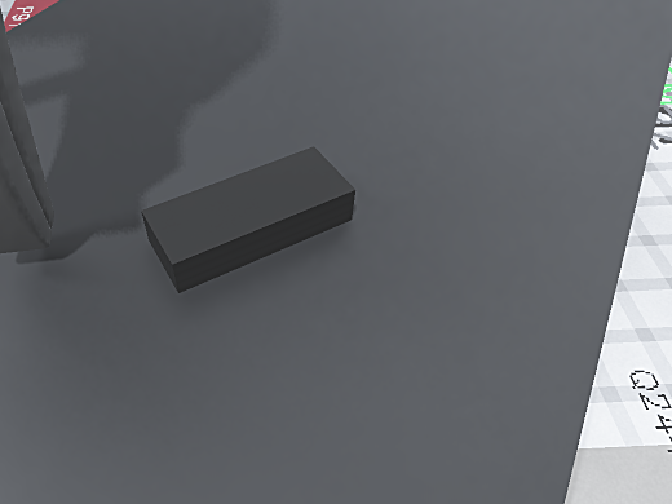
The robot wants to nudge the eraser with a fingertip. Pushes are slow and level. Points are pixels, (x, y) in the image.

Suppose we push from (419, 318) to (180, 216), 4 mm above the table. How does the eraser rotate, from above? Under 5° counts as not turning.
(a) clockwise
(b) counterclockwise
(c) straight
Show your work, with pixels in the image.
In the image, it goes mostly left.
The center of mass is at (250, 215). Projected to the push's height, it's at (250, 221).
The push's line passes below the center of mass.
Pushing left, below the center of mass, turns it clockwise.
Answer: a
